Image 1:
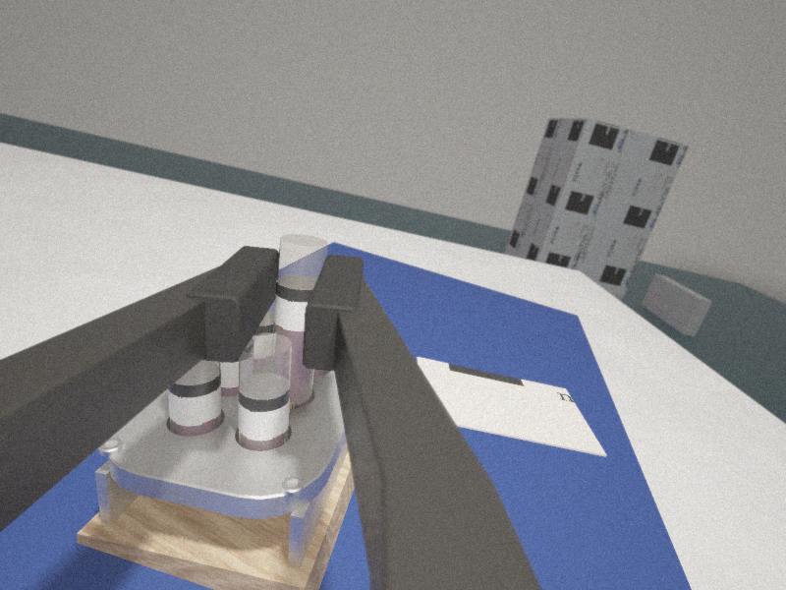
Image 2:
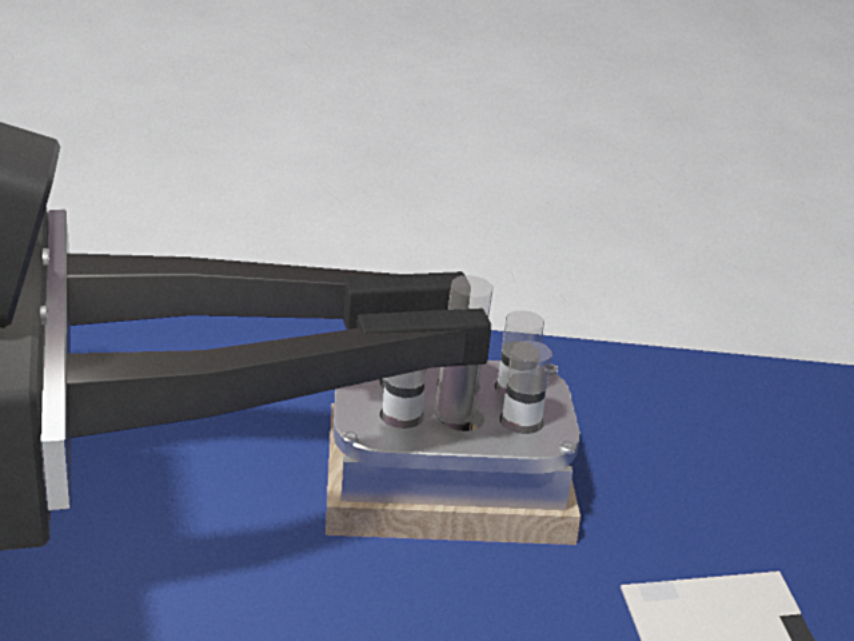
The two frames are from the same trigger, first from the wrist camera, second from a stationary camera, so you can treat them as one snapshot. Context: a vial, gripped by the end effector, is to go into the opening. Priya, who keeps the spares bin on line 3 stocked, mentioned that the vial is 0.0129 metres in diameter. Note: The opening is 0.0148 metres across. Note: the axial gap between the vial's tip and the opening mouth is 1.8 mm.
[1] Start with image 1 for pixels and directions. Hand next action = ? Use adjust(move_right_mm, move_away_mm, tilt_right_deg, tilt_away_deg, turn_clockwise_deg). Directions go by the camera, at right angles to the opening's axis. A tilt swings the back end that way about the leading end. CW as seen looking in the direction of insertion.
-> adjust(0.3, 2.9, -2, 0, 0)

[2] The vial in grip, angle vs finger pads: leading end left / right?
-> left

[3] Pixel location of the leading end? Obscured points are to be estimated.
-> (290, 395)

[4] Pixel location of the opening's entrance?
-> (291, 394)

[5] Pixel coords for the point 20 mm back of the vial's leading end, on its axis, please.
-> (295, 335)

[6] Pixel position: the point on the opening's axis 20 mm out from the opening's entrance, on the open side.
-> (293, 336)

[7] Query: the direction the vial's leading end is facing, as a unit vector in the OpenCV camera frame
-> [-0.15, 0.94, 0.30]

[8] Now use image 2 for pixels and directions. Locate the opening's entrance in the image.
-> (462, 418)

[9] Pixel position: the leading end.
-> (454, 414)

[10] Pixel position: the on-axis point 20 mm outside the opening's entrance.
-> (468, 366)

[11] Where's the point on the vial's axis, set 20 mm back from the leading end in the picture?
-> (461, 363)

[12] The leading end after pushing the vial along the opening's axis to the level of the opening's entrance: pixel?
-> (453, 418)

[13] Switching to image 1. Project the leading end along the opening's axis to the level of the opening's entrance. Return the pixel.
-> (289, 400)
